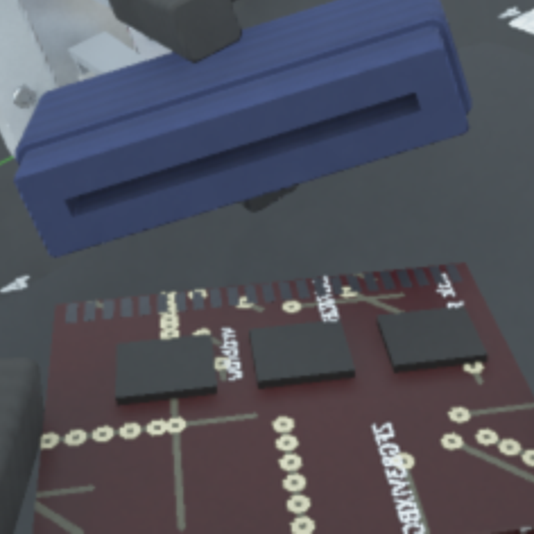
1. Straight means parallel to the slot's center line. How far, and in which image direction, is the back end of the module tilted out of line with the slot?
8° to the right
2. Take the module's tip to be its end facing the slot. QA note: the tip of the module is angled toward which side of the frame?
Left
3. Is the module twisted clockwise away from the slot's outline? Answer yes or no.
Yes
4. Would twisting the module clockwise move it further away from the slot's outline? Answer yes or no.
Yes
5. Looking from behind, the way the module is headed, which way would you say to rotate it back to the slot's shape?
Counterclockwise.
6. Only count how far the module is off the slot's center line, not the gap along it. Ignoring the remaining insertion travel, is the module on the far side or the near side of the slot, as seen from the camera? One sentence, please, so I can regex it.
It is on the far side.
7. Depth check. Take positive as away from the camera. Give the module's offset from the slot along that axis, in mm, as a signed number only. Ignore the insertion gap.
+5.7
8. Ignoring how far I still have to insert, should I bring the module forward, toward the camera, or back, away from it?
I should bring it forward.
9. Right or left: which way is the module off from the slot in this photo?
It's off to the right.
